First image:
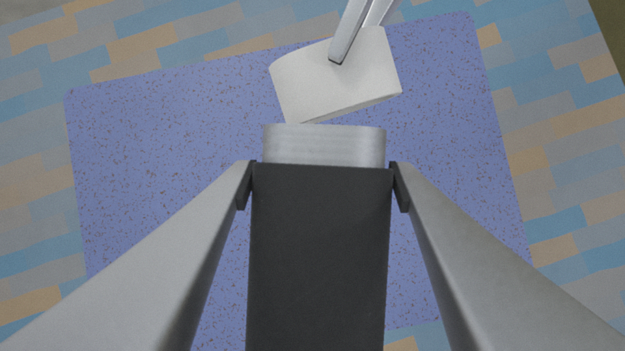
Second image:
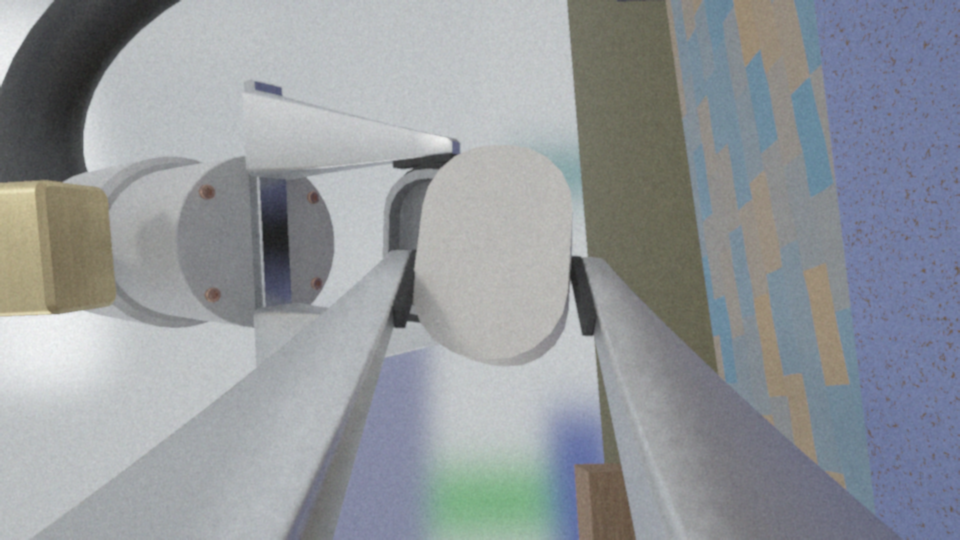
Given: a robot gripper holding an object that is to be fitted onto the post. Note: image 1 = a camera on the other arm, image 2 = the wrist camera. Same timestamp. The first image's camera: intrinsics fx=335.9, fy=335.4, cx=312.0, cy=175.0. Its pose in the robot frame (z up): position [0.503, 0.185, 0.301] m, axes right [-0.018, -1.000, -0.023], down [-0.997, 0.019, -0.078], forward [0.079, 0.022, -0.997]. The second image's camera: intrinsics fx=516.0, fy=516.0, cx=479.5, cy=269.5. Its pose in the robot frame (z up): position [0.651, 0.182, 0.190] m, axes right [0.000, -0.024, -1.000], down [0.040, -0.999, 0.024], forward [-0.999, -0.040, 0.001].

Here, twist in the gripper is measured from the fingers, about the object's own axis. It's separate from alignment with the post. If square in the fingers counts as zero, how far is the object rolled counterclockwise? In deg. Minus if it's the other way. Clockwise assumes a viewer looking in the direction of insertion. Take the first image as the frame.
-3

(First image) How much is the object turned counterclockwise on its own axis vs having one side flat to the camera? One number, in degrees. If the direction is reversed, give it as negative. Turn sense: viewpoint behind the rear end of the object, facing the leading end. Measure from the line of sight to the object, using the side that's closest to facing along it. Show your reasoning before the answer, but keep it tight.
Across its leading end, its midline runs from (288, 130) to (401, 93)
Square to the camera, that would run from (289, 130) to (401, 93)
So it's rolled about 1° counterclockwise
Answer: +1

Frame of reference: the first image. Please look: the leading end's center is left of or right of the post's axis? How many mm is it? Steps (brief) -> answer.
Leading end at (344, 112), post at (324, 129)
Gap along the axis ≈ 8.4 mm
Pushed straight on, it lands at (342, 135)
Its miss has a component of 18.2 px right
Scale that way ≈ 3.06 px/mm
Offset = 18.2 / 3.06 = 5.9 mm
Answer: Right, 5.9 mm

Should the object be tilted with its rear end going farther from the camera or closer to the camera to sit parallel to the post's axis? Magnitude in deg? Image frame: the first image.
Farther, 5 degrees

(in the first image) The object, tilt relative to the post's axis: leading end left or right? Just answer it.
Right

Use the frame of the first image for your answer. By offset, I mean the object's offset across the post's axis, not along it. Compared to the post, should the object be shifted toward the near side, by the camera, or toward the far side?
Toward the near side, 19.5 mm.

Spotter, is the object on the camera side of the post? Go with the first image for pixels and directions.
No

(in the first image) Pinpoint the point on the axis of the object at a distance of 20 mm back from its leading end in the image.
(327, 57)

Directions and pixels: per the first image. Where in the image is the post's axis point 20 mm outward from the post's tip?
(328, 61)

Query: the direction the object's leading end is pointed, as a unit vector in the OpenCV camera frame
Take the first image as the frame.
[0.30, 0.95, 0.08]

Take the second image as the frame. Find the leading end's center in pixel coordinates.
(506, 273)

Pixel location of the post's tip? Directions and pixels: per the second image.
(429, 244)

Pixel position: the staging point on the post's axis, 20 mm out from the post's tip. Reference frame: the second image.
(409, 249)

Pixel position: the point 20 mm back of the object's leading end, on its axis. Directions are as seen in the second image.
(493, 249)

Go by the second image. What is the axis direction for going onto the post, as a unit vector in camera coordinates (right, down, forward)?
[0.11, -0.11, 0.99]

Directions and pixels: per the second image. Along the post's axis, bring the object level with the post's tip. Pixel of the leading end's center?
(508, 269)

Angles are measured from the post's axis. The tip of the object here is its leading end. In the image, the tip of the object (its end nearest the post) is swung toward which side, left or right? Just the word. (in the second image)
right

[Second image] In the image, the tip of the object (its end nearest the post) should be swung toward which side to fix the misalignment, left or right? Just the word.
left
